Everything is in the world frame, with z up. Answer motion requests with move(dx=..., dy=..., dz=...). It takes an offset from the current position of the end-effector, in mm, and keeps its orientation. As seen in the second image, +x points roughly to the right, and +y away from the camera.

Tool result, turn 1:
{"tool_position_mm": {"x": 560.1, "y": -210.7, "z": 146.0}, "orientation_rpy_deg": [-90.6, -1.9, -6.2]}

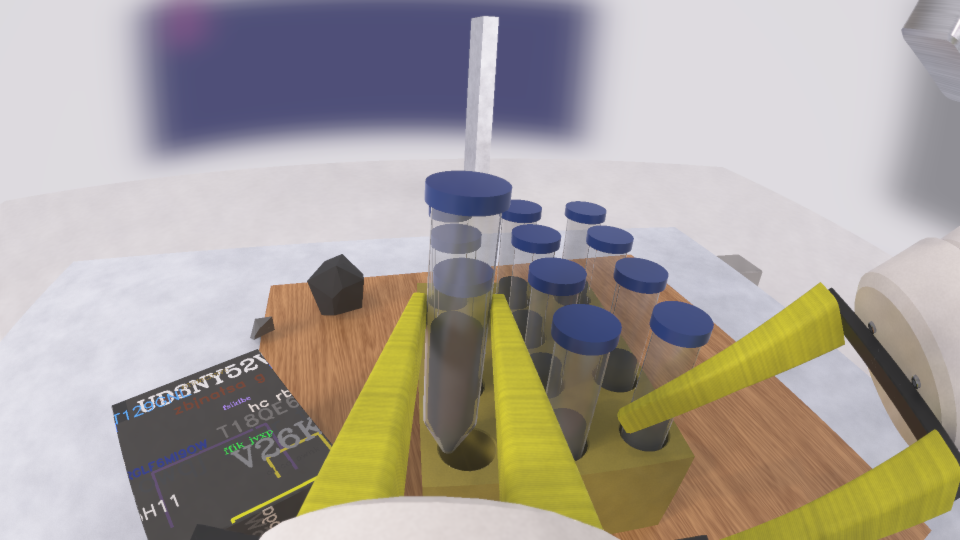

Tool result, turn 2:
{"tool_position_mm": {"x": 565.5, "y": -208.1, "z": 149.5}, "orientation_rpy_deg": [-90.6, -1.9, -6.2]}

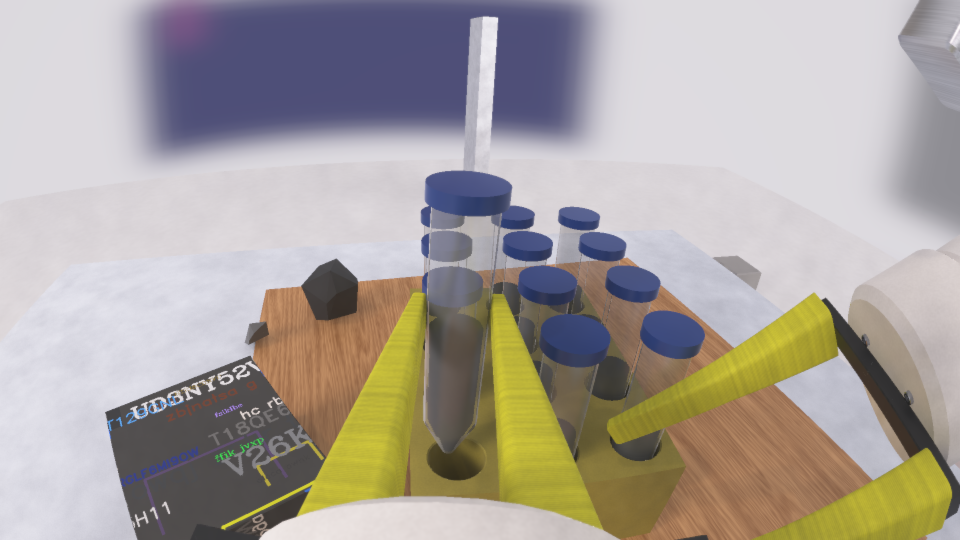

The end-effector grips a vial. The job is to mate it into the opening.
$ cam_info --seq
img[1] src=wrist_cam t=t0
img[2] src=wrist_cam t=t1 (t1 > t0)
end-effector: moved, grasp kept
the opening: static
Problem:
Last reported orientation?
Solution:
[-90.6, -1.9, -6.2]

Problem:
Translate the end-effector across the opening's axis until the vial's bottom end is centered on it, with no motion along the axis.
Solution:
move(dx=4.2, dy=-2.5, dz=0.0)
